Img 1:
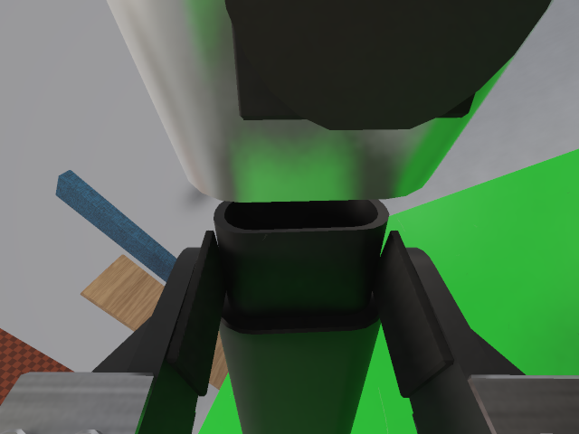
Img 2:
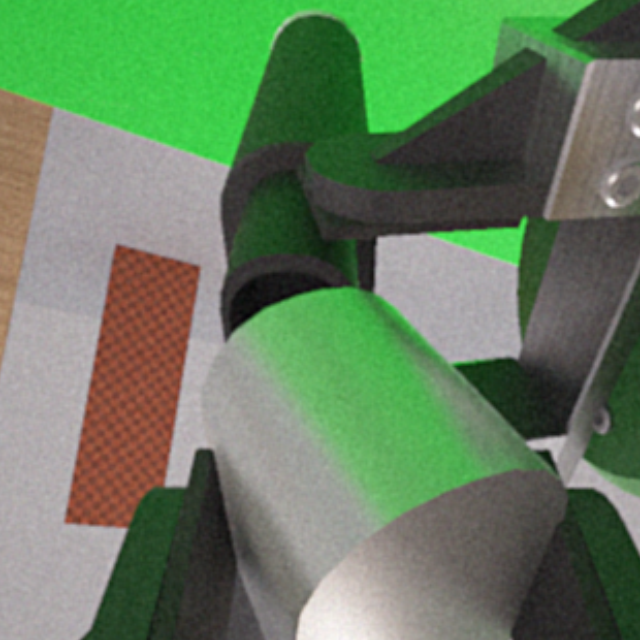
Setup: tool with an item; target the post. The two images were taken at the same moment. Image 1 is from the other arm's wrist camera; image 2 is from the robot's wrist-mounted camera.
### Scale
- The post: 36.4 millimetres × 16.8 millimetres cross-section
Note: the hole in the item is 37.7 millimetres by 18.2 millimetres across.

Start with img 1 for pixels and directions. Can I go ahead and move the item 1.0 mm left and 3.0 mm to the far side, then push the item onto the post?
Not yet. Tilt the item's rear end 3 degrees left and 25 degrees to the far side, pivoting on its leading end. Then make that move, and push it straight on.

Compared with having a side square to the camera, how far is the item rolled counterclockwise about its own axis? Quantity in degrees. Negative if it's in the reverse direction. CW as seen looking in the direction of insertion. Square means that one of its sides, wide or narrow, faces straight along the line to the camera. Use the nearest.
+9
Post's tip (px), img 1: (300, 208)
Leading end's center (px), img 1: (307, 149)
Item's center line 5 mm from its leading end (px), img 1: (309, 125)
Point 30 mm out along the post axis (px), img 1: (304, 39)
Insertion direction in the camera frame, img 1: [0.01, 0.86, 0.51]
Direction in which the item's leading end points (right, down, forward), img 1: [0.00, 0.57, 0.82]
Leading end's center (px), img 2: (313, 452)
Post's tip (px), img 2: (293, 377)
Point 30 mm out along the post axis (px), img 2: (275, 583)
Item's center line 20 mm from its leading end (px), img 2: (399, 598)
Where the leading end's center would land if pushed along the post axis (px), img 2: (316, 374)
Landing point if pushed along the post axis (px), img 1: (305, 216)
